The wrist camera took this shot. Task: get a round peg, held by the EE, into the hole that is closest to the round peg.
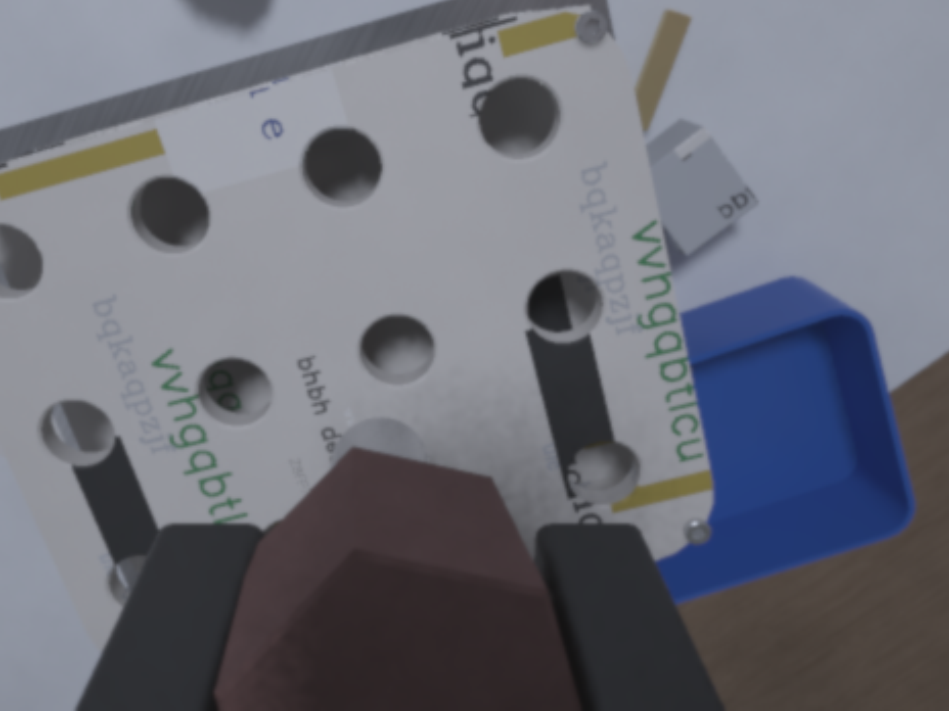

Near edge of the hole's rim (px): (398, 316)
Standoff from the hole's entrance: 39 mm
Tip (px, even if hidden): (379, 462)
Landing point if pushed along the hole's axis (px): (384, 359)
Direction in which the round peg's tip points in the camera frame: [-0.07, -0.07, 1.00]

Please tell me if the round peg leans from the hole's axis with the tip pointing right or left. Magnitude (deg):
Left, 3 deg

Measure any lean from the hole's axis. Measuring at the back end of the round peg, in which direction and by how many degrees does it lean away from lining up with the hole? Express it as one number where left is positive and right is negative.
-3°

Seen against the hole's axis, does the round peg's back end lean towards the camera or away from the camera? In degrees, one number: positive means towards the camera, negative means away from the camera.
11
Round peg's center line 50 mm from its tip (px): (400, 651)

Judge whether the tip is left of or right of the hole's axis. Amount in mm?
Left, 3 mm

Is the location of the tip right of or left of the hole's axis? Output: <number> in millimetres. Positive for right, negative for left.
-3
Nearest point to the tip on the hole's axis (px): (396, 452)

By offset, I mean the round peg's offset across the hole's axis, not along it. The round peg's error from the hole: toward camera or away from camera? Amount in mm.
Away from camera, 2 mm.

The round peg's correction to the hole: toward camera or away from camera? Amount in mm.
Toward camera, 2 mm.
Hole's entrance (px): (397, 351)
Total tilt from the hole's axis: 12 deg
